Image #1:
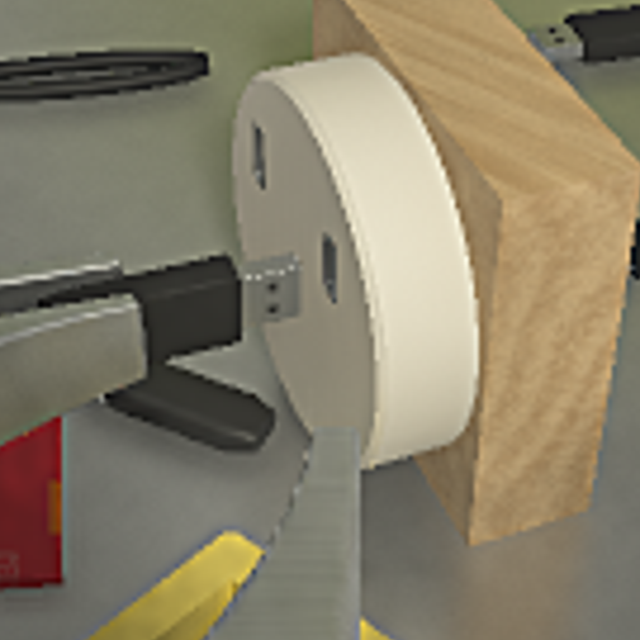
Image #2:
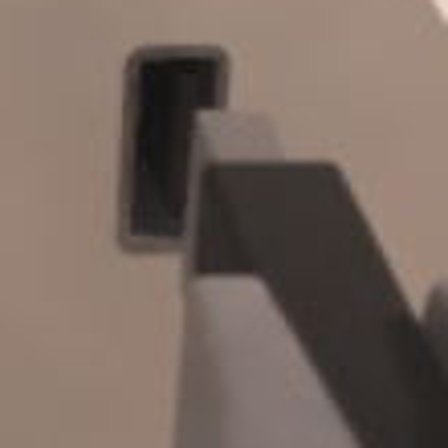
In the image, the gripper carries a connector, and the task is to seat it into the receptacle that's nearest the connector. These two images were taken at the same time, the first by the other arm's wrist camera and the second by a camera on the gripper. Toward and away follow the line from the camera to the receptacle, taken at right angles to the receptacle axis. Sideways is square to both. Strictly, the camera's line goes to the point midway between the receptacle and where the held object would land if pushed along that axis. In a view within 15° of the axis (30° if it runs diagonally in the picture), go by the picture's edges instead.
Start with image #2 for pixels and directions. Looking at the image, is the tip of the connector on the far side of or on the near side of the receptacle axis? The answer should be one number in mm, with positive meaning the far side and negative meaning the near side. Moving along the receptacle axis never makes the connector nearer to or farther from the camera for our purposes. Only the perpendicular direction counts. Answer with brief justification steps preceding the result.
Image #2: tip at [223, 202], receptacle at [172, 151]
Image #1: tip at [298, 283], receptacle at [330, 267]
Let g be the gap along the axis, d the offset away from image #2's camera, and s the offset to the right in image #2
s ≈ 1.4 mm
In image #2 it looks 4.0 mm out along the axis: 0.42 g + 0.91 d - 0.01 s = 4.0
In image #1 it looks 6.4 mm out along the axis: 0.95 g + 0.08 d - 0.29 s = 6.4
Solving: g = 7.1 mm, d = 1.1 mm
Answer: 1.1
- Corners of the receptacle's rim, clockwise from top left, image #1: [325, 233], [335, 249], [334, 300], [324, 285]
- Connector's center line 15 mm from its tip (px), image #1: [220, 301]
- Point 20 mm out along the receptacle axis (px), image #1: [227, 292]
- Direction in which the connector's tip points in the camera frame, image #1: [0.94, -0.22, 0.27]
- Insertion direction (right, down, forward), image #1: [0.92, -0.24, 0.30]
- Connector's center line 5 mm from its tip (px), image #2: [237, 237]
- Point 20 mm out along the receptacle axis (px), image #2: [239, 289]
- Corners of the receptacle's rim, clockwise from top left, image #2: [138, 58], [217, 56], [206, 241], [129, 242]
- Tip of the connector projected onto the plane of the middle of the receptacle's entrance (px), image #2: [201, 157]
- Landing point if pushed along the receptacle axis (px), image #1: [333, 275]
